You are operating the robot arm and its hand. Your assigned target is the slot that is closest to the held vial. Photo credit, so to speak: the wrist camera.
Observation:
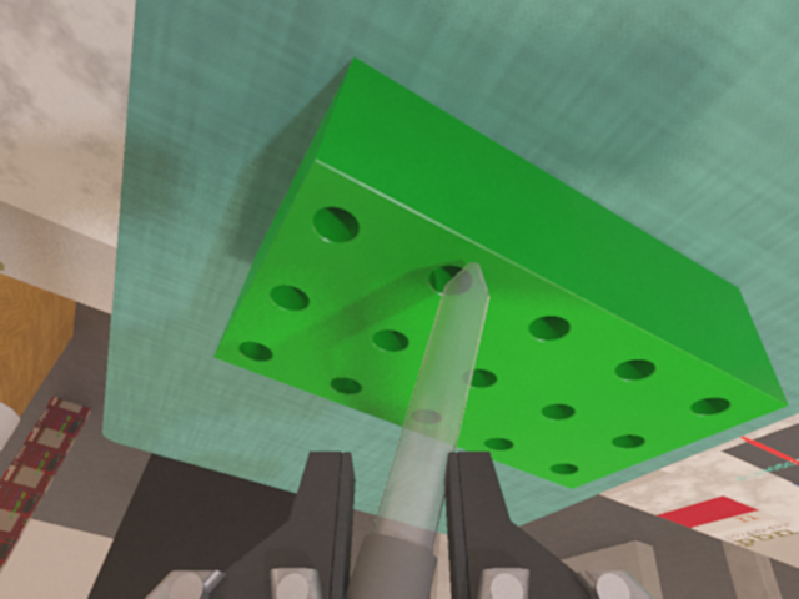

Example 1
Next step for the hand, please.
Tilt the held vial's tail end 9 degrees right, pivoting on its tip. Move the held vial 5.6 mm left and 9.8 mm away from the camera. Then push it straight in.
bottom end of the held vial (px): (473, 266)
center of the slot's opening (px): (450, 281)
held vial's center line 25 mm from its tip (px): (452, 349)
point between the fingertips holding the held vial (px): (399, 465)
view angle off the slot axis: 47 degrees
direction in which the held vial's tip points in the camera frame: [0.27, -0.75, 0.61]
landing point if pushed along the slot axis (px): (474, 254)
